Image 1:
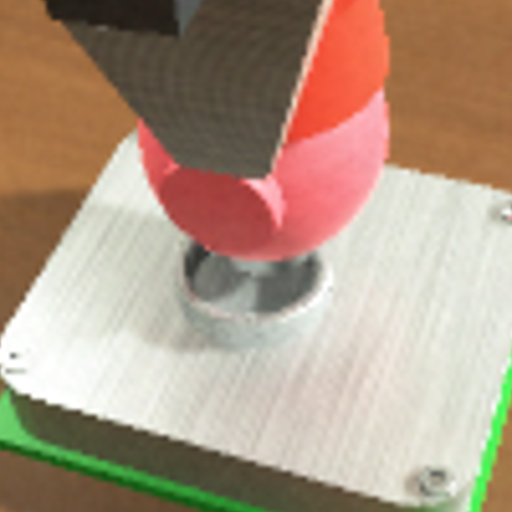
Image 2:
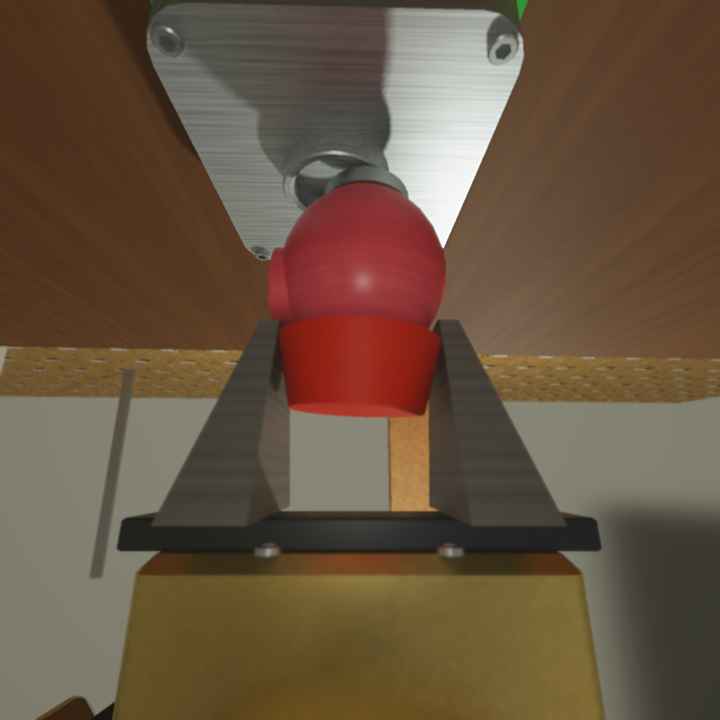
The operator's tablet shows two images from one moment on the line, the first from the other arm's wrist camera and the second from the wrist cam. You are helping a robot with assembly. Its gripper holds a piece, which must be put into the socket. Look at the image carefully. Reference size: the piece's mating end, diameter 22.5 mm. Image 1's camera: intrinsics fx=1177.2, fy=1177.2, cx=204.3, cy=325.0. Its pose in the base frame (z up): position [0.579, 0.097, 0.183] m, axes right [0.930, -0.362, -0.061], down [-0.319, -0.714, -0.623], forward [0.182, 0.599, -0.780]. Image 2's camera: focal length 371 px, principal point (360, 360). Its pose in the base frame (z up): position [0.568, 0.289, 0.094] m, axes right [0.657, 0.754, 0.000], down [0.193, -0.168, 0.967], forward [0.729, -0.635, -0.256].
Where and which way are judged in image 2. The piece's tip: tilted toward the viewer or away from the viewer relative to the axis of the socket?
Toward
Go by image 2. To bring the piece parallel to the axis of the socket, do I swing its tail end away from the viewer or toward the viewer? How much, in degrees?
Toward, 2°
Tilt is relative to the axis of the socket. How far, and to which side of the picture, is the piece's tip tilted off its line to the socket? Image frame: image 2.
3° to the right
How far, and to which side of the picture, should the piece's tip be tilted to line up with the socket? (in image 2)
3° to the left
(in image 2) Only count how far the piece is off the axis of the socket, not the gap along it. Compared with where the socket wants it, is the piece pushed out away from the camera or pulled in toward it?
Pulled in
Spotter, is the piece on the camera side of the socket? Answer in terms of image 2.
Yes
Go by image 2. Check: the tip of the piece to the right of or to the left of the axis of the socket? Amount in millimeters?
Right, 8.2 mm
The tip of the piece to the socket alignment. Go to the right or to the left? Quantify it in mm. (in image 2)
Left, 8.2 mm
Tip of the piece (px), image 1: (263, 227)
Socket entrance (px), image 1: (252, 262)
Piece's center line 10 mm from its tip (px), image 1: (263, 190)
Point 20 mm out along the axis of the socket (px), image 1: (249, 182)
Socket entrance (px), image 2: (336, 194)
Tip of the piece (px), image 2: (366, 195)
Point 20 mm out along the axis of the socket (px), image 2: (335, 261)
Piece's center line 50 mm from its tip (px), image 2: (358, 378)
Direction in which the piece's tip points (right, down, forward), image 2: [0.04, -0.97, 0.23]
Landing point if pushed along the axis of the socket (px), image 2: (366, 193)
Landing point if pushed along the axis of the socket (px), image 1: (263, 230)
